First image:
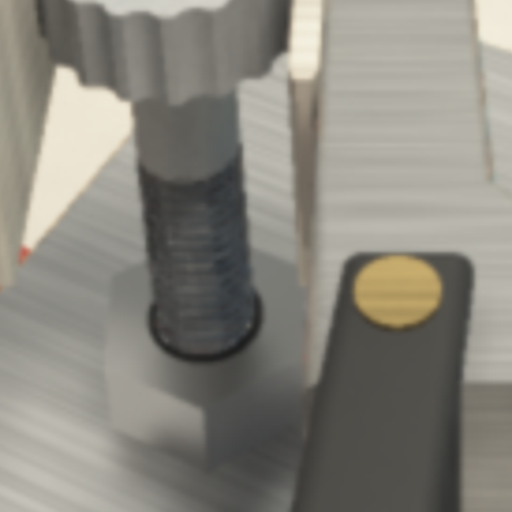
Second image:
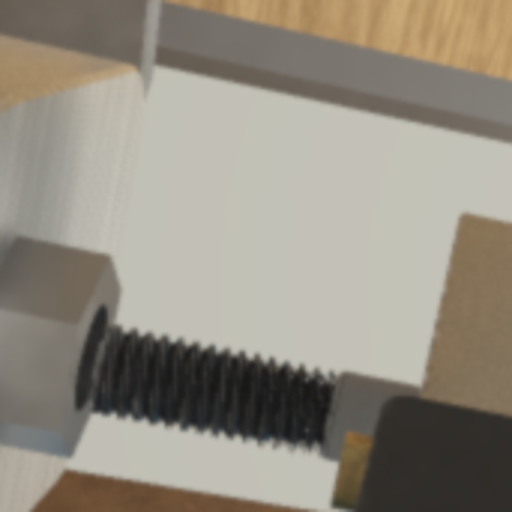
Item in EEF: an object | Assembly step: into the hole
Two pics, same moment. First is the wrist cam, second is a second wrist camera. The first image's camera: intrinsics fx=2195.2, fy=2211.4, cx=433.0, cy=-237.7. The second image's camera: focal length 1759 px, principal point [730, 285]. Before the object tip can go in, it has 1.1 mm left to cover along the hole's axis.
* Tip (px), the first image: [204, 316]
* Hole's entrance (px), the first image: [205, 315]
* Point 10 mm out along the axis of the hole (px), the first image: [197, 229]
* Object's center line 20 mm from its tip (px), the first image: [187, 136]
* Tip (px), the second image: [101, 368]
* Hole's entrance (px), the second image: [91, 357]
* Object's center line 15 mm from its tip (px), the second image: [282, 404]
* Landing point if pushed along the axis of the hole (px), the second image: [87, 365]
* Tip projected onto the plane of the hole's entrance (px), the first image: [205, 325]
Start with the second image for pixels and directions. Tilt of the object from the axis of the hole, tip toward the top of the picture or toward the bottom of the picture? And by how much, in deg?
0°
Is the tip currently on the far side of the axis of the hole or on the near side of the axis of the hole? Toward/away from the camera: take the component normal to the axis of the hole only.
Near side
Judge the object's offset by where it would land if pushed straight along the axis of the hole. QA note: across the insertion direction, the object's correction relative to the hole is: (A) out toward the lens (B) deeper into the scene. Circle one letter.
B
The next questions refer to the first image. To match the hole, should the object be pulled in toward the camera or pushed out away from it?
Pushed out
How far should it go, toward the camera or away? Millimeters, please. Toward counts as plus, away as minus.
-1.0 mm
